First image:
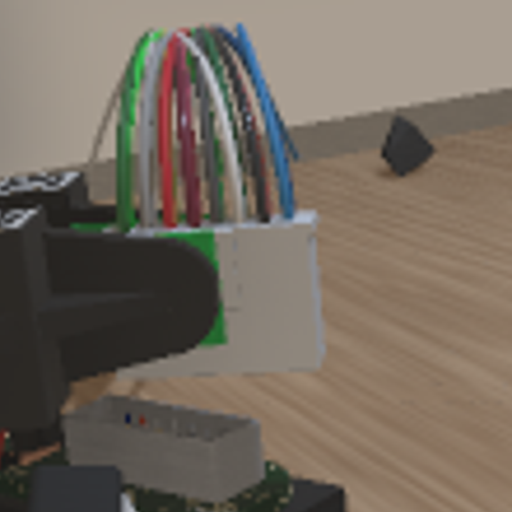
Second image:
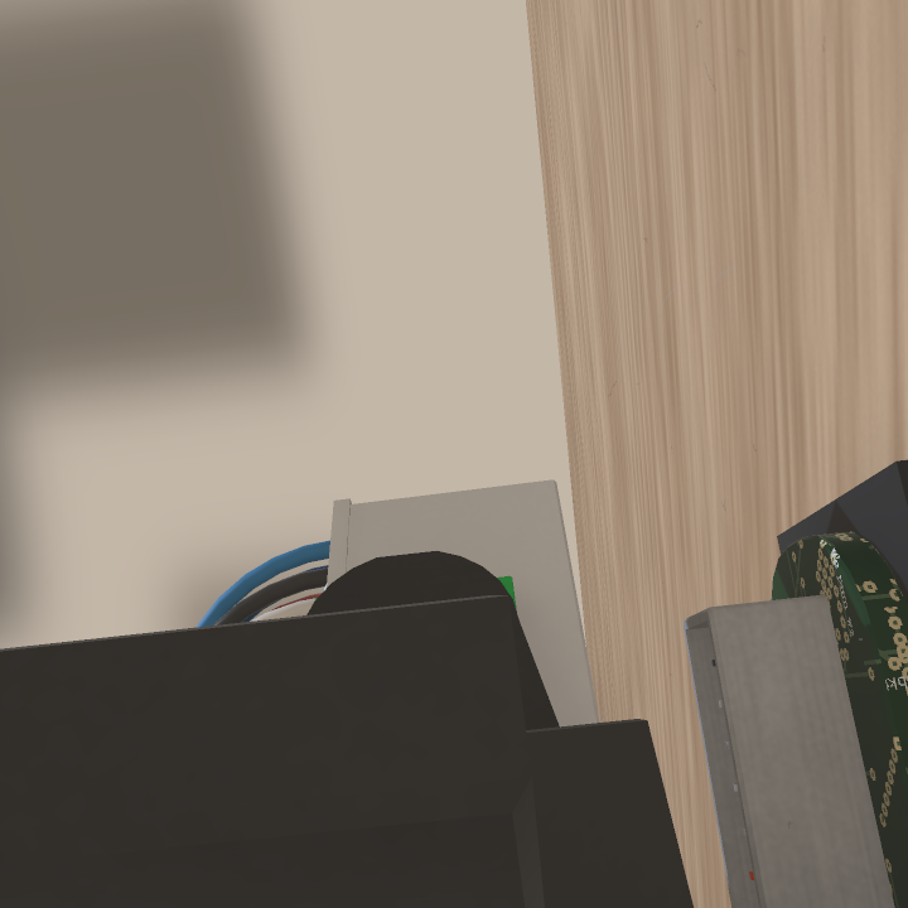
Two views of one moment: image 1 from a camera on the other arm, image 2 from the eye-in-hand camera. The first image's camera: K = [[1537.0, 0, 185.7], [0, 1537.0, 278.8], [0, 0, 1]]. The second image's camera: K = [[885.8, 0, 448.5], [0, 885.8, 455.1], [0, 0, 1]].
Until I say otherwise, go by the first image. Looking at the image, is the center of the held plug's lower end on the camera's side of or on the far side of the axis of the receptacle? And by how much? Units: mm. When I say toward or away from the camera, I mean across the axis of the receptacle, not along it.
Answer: 14 mm to the camera's side
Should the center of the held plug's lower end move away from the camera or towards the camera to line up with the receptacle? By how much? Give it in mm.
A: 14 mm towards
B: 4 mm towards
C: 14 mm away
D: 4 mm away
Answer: C
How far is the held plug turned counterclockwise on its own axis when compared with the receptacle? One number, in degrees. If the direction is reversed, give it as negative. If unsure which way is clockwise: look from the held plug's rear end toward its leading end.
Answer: 31
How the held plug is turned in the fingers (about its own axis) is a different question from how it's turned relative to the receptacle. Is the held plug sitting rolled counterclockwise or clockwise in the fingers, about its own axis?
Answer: clockwise
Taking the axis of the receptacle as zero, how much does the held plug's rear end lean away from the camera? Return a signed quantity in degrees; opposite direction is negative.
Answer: 1
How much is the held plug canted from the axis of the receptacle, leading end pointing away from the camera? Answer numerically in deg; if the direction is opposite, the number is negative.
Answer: -1
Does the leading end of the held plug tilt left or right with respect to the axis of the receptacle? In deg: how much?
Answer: 1° left
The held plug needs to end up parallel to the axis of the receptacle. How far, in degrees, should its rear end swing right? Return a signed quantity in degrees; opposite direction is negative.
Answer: -1
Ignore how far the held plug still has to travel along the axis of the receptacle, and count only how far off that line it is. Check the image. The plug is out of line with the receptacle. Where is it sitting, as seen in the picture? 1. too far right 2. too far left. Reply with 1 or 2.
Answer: 1
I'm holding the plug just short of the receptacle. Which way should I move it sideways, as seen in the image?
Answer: Left.
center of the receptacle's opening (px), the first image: (157, 416)
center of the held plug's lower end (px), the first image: (221, 367)
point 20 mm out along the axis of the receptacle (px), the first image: (144, 316)
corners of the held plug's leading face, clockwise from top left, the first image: (130, 363), (325, 354), (319, 371), (117, 381)
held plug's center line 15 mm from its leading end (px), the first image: (213, 287)
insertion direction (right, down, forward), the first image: [0.12, 0.96, 0.24]
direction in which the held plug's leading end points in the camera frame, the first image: [0.10, 0.97, 0.21]
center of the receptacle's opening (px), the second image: (728, 813)
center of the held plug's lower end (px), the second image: (580, 635)
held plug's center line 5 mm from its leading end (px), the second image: (533, 641)
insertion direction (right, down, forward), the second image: [0.99, -0.12, -0.04]
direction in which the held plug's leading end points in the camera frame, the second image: [0.99, -0.12, -0.07]
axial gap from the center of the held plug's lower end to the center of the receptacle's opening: 12 mm
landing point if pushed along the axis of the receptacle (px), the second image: (696, 623)
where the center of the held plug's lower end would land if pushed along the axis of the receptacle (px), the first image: (229, 431)
